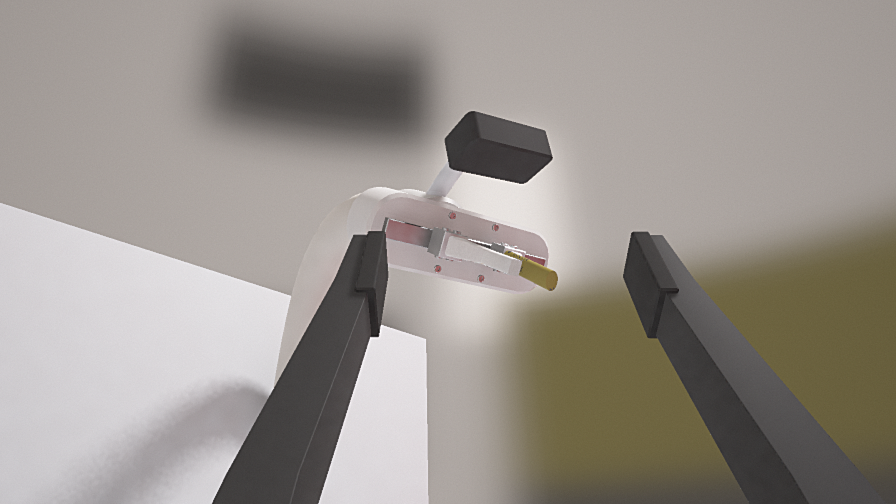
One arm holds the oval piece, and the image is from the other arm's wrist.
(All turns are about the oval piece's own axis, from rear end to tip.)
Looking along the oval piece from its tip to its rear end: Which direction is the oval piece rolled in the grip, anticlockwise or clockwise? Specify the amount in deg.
Anticlockwise, 17°

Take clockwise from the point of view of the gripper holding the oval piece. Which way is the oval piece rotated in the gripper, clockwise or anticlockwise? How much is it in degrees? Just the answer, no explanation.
Clockwise, 17°

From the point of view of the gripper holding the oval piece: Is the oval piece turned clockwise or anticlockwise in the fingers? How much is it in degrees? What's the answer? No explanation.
Clockwise, 17°
